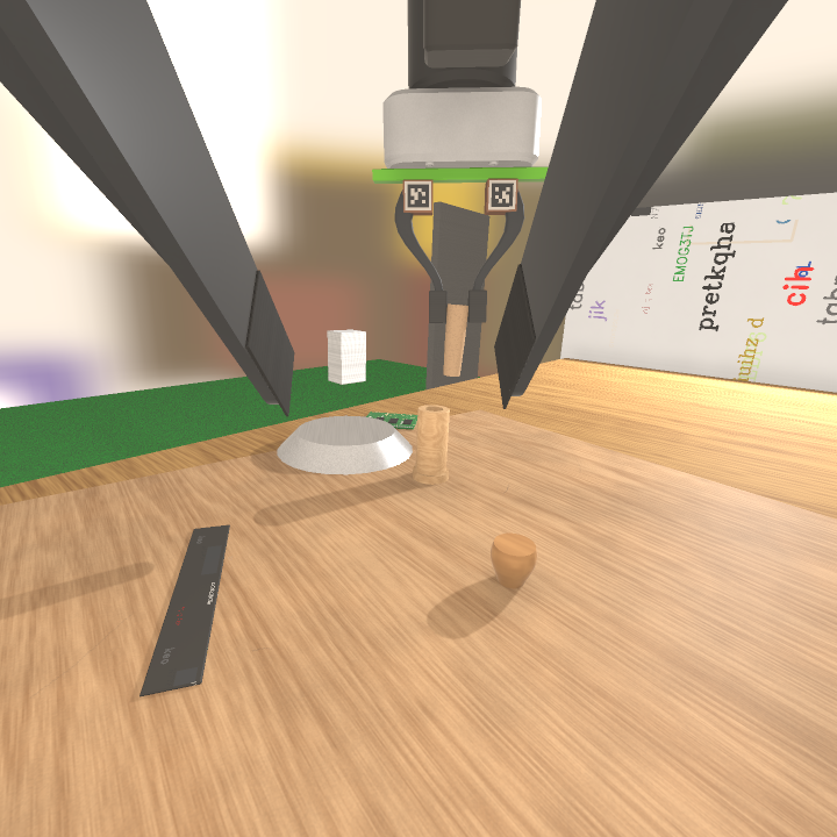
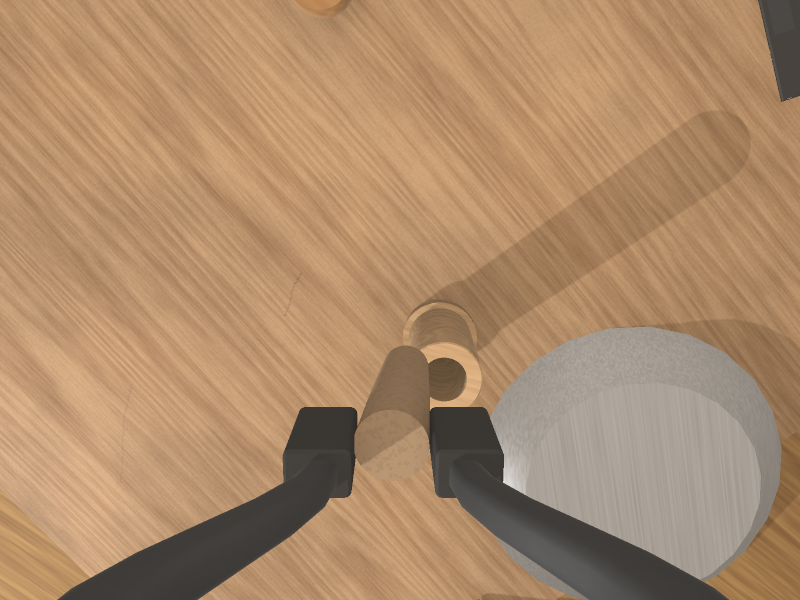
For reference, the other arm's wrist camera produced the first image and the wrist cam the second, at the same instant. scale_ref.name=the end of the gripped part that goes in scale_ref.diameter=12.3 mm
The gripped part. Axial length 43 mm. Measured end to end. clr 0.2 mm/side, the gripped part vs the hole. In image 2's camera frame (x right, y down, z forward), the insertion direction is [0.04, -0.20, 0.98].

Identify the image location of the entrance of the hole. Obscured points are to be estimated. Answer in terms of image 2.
[444, 379]
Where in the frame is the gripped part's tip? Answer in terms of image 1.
[451, 375]
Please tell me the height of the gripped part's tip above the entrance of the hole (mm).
26
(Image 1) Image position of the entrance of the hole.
[433, 408]
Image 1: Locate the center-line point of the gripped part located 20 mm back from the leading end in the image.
[454, 343]
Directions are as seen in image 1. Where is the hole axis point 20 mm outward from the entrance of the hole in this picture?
[435, 379]
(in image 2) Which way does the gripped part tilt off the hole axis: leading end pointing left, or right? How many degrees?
2° right
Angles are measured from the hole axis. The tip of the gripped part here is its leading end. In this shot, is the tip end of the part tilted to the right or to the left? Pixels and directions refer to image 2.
It's tilted to the right.
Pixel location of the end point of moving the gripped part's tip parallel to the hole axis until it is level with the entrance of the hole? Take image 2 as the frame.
[408, 339]
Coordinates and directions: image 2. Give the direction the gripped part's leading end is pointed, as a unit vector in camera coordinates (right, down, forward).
[0.08, -0.21, 0.97]
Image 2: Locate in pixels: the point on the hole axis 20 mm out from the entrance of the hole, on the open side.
[446, 405]
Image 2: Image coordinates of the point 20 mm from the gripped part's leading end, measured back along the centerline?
[400, 397]
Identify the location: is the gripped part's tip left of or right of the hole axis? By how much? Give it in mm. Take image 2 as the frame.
10 mm left
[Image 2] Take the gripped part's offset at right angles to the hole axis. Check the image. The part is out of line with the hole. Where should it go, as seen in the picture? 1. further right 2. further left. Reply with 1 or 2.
1
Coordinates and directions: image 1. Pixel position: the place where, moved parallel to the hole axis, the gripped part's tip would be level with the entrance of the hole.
[449, 414]
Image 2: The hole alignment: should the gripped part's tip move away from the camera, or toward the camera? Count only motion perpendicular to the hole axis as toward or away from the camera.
Away
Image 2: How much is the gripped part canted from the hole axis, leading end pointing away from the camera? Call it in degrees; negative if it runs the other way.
-1
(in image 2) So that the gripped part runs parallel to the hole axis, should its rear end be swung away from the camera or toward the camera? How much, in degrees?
1° toward
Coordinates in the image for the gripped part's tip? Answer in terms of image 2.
[406, 367]
